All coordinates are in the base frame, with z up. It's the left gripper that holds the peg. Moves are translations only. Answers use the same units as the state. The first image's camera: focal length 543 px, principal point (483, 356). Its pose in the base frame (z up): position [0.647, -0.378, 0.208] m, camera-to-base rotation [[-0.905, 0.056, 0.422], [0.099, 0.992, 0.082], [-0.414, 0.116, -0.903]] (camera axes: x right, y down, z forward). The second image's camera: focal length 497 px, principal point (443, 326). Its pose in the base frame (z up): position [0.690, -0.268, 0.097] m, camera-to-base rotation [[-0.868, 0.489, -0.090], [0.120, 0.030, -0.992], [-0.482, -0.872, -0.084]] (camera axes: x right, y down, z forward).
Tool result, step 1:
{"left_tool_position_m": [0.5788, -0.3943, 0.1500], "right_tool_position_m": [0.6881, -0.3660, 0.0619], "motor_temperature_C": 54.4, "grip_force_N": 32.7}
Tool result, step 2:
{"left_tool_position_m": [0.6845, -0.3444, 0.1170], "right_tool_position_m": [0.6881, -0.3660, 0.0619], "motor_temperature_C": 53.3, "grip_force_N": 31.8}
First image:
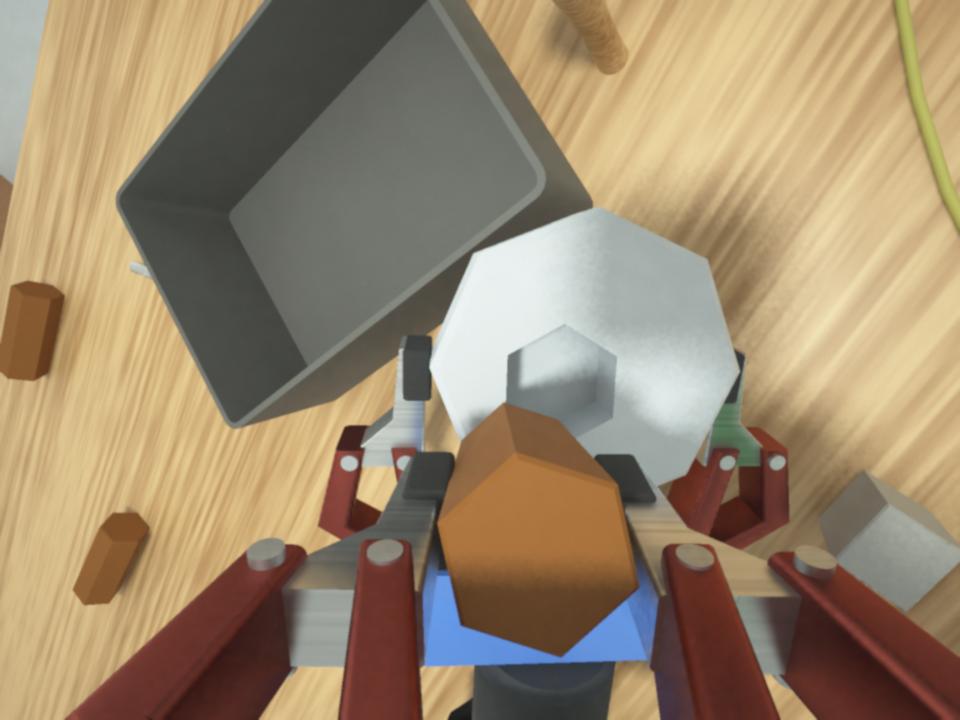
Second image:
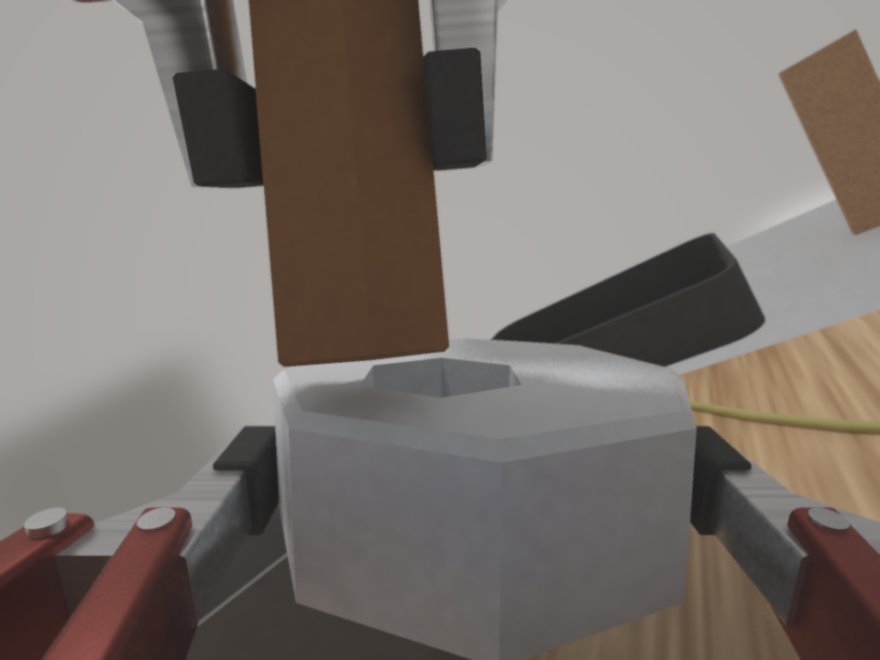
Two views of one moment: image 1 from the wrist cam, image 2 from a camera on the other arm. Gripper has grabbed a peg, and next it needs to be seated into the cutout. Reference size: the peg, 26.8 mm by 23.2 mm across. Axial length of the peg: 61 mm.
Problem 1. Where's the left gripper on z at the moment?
0.1170 m

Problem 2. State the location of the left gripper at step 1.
[0.5788, -0.3943, 0.1500]
